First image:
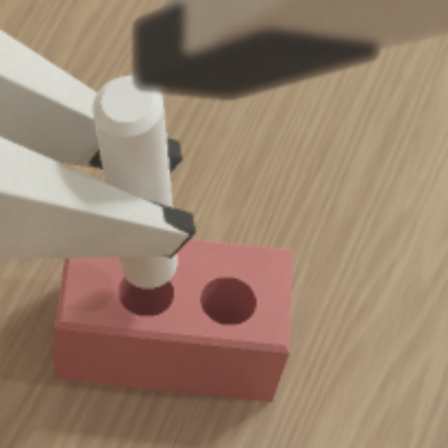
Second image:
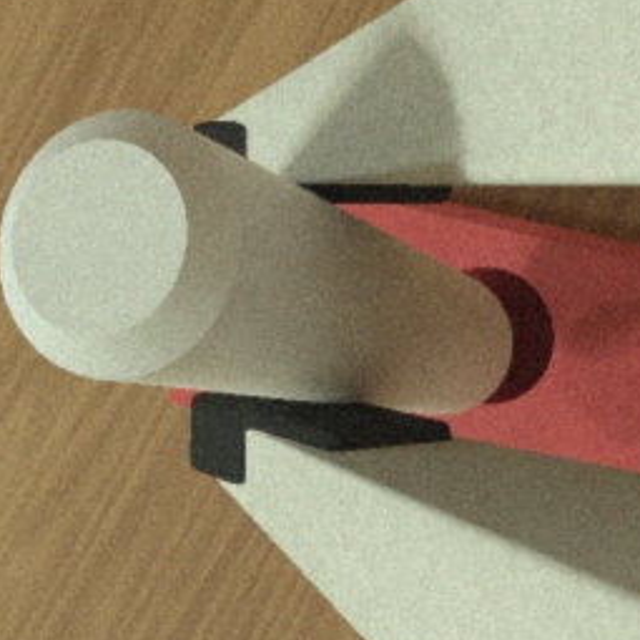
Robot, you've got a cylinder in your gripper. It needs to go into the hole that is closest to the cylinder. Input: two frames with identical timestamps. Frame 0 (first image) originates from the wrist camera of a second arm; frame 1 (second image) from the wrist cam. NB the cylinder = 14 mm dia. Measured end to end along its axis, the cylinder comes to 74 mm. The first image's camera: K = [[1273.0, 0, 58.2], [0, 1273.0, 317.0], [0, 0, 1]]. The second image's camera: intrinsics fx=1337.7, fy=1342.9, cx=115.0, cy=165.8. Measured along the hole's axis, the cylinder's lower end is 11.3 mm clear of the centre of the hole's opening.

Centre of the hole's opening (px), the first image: [146, 292]
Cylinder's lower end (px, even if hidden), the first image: [149, 266]
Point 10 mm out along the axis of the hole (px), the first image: [148, 271]
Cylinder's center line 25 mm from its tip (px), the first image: [142, 219]
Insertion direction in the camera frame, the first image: [0.00, 0.49, 0.87]
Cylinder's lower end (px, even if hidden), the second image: [443, 343]
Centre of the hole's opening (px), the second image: [485, 335]
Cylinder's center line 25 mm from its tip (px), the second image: [372, 321]
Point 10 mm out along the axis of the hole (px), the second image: [450, 335]
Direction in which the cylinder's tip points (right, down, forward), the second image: [0.45, 0.19, 0.87]
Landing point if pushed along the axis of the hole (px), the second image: [483, 342]
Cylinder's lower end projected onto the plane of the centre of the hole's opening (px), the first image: [146, 289]

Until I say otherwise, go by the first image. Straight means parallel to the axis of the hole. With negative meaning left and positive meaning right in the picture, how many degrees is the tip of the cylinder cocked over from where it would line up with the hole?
6°

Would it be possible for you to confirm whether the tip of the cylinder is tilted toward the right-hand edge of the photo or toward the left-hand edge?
It is tilted toward the right-hand edge.

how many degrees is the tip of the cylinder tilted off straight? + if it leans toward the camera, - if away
-7°

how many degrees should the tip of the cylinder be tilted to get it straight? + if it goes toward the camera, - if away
+7°

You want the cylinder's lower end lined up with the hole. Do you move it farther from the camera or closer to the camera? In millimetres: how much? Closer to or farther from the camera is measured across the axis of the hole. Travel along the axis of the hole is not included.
1 mm closer

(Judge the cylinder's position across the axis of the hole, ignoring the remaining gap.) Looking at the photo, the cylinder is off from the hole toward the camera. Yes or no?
No

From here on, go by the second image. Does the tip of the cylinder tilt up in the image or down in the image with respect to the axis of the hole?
Down

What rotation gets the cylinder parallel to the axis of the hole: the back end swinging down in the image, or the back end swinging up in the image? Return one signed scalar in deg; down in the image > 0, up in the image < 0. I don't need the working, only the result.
+4
